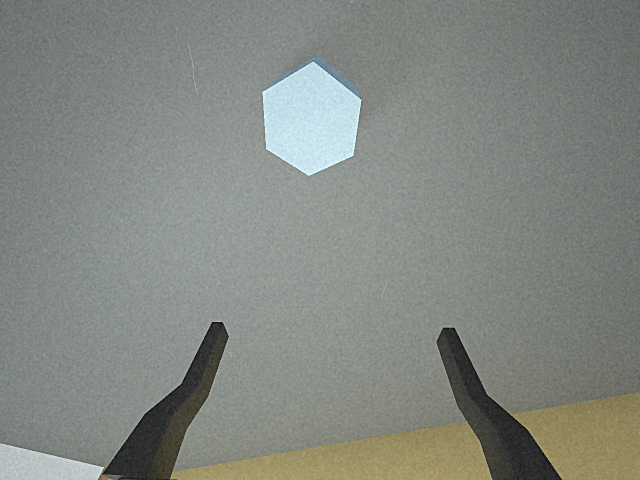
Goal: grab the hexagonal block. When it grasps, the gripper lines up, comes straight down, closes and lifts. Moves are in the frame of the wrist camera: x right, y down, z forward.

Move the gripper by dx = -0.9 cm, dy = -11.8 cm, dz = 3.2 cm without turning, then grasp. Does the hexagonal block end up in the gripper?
Yes

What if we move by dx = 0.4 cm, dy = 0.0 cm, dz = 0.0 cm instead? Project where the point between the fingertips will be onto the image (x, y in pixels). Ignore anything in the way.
(340, 332)

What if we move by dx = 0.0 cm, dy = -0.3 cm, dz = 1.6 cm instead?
(330, 315)

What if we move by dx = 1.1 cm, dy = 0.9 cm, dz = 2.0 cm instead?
(350, 335)

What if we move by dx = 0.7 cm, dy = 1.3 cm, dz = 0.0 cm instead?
(345, 360)

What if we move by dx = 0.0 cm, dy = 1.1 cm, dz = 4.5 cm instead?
(327, 324)

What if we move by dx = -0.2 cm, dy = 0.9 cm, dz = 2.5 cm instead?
(325, 333)

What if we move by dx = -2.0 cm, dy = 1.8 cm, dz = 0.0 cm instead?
(286, 371)

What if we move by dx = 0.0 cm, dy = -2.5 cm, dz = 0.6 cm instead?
(330, 276)
